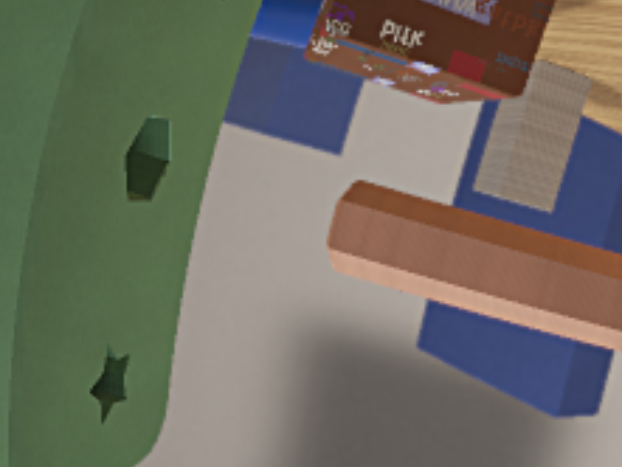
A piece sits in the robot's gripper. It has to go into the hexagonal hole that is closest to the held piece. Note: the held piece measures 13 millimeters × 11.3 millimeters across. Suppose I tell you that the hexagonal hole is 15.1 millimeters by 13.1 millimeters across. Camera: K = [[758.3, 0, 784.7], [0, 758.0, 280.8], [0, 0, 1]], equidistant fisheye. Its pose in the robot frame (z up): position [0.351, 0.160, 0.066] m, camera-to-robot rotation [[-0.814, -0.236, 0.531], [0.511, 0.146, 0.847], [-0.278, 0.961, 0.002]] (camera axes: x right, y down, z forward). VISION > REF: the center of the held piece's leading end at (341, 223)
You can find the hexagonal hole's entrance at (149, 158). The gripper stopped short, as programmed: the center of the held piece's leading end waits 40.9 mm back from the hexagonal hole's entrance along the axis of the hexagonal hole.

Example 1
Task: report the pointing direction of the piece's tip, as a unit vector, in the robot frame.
[0.65, -0.76, 0.00]

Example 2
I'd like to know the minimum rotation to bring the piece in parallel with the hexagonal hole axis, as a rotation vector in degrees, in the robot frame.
[0, 0, 0]

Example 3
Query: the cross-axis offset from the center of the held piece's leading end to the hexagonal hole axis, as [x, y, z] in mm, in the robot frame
[8.5, 7.4, 0.1]

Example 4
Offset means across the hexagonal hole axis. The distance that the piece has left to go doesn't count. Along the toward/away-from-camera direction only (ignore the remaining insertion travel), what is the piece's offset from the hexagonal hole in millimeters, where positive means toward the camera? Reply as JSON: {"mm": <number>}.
{"mm": 11.3}

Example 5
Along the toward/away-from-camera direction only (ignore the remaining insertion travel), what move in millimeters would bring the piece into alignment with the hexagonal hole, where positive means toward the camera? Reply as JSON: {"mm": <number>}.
{"mm": -11.3}
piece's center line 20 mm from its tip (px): (473, 262)
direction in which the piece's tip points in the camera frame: [-0.92, -0.27, -0.29]
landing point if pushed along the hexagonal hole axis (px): (114, 153)
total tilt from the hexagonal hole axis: 0 degrees
